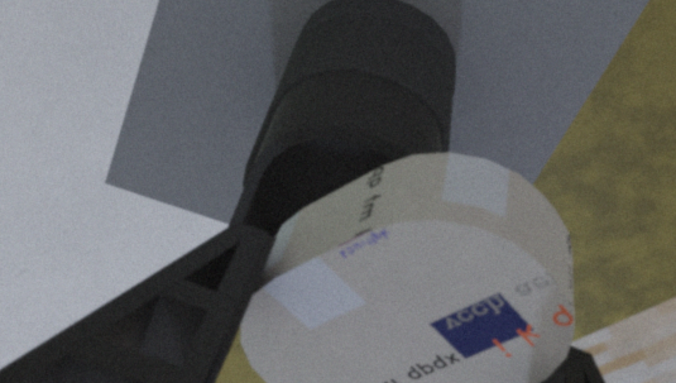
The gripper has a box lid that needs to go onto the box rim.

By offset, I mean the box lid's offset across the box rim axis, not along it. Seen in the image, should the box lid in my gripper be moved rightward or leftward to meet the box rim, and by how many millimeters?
Leftward, 15 mm
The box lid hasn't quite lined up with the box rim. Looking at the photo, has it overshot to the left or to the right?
It has overshot to the right.
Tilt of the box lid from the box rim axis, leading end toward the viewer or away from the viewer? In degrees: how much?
toward, 2 degrees
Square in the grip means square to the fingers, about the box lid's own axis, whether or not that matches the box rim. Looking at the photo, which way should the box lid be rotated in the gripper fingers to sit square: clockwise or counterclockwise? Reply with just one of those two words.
counterclockwise
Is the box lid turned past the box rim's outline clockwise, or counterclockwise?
clockwise
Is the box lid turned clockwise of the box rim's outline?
Yes.
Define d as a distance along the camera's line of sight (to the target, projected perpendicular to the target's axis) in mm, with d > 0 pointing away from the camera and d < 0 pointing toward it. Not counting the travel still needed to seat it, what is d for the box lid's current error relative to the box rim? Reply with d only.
-7
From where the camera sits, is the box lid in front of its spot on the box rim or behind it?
in front
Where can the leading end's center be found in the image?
(418, 264)
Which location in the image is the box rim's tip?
(328, 228)
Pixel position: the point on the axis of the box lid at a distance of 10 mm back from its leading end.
(409, 314)
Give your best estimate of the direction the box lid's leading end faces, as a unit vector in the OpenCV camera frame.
[0.05, -0.53, 0.84]
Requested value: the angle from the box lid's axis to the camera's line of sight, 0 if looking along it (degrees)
46 degrees
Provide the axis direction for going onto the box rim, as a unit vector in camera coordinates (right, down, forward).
[-0.02, -0.52, 0.86]
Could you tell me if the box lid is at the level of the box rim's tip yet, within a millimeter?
no
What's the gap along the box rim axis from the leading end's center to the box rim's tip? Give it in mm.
12 mm
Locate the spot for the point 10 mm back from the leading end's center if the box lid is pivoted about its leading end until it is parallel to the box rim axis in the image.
(413, 313)
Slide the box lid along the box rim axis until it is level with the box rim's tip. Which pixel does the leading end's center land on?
(424, 213)
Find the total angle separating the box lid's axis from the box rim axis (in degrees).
4 degrees
